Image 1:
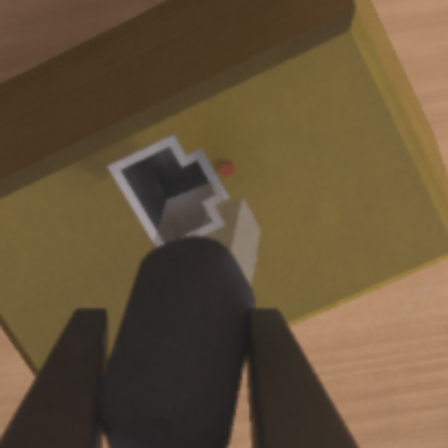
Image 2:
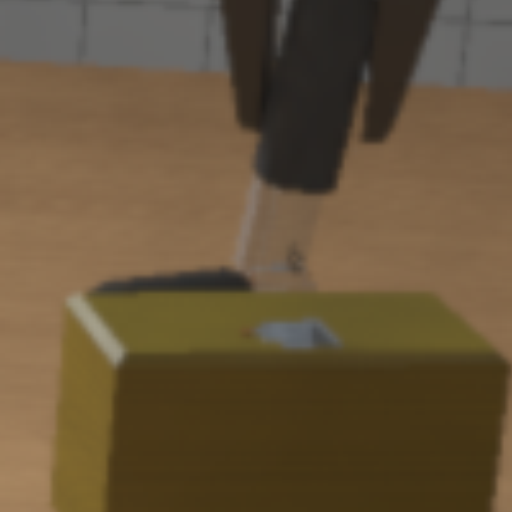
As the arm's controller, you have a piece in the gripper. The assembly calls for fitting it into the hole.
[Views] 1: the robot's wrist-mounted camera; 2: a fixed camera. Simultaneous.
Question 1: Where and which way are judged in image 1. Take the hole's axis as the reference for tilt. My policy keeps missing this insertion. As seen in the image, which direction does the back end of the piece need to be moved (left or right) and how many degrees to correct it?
Right, 8 degrees
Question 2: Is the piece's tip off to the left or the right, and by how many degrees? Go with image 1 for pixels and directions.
The right, 8°
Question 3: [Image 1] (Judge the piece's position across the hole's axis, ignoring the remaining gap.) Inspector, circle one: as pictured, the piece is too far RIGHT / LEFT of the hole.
Right
